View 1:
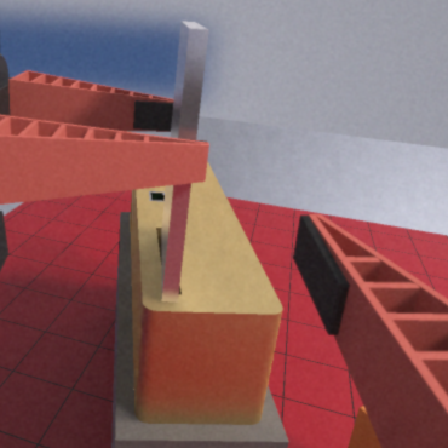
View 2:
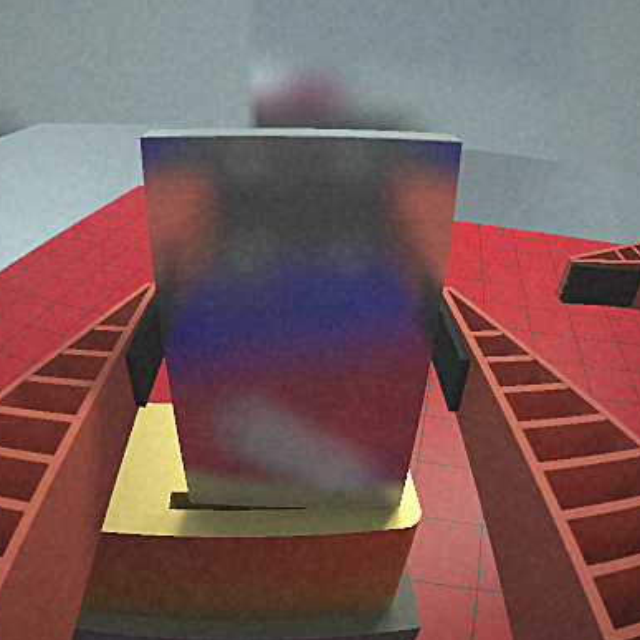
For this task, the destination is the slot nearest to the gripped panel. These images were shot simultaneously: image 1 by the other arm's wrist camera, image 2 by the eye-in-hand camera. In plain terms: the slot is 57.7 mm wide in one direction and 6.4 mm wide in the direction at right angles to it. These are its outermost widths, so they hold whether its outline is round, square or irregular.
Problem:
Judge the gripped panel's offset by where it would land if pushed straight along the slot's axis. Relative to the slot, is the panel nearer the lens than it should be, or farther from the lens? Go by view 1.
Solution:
Nearer
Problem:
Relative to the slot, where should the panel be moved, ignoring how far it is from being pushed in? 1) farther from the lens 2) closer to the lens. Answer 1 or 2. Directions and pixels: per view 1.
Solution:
1
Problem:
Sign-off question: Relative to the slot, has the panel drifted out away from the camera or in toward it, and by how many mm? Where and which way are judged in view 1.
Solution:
In toward the camera, 5.8 mm
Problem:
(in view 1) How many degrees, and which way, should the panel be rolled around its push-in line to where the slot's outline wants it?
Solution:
4° counterclockwise.
